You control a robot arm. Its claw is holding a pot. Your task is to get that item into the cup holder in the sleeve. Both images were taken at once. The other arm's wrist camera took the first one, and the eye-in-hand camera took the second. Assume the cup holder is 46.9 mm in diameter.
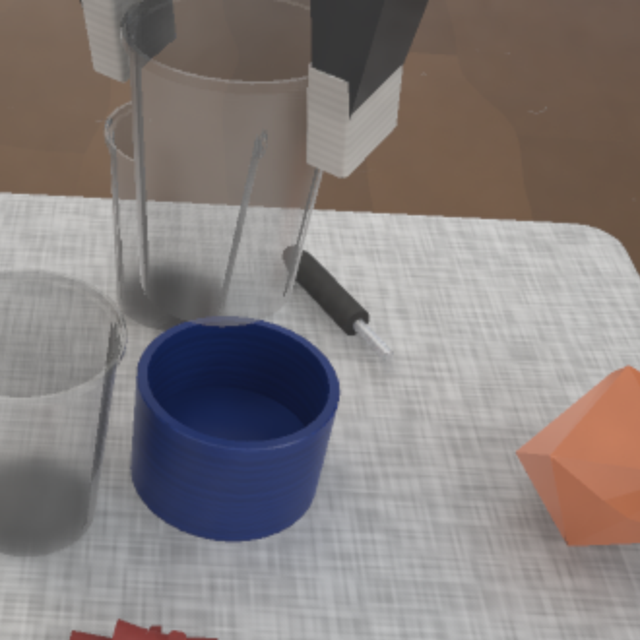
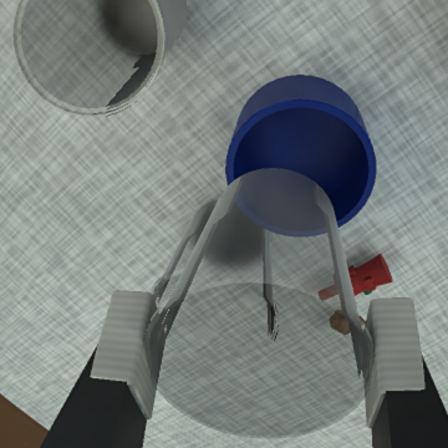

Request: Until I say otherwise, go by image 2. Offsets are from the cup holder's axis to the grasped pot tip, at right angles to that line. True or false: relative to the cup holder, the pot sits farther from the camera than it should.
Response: True
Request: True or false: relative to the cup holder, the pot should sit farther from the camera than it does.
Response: False
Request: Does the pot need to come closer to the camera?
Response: Yes.
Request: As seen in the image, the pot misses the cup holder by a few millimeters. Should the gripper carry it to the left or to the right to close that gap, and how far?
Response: To the right, 7.9 mm
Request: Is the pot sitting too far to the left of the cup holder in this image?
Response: Yes
